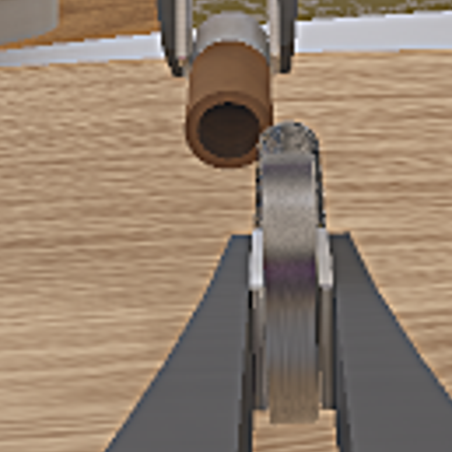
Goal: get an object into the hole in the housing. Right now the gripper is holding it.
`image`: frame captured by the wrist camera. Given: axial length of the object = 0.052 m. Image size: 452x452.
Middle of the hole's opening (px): (229, 130)
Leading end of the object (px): (288, 148)
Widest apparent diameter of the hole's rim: 64 px
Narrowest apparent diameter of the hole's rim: 56 px
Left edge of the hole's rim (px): (197, 131)
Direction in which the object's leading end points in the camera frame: [-0.02, -0.55, 0.84]
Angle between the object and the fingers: 10°
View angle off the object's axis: 27°
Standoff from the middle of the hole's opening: 4 mm
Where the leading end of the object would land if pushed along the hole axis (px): (287, 135)
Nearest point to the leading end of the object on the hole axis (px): (228, 143)
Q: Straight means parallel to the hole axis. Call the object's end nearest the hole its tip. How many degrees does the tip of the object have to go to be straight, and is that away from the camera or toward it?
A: 2°, toward the camera
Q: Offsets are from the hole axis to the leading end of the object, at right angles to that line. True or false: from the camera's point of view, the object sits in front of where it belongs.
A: False
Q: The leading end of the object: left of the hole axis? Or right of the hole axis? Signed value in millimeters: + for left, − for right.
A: -9
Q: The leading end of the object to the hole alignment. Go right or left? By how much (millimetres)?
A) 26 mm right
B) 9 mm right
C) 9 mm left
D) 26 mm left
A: C
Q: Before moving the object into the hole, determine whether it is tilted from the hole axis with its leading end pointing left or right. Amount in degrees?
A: Right, 2°
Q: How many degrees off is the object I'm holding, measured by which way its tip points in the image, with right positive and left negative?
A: 2°
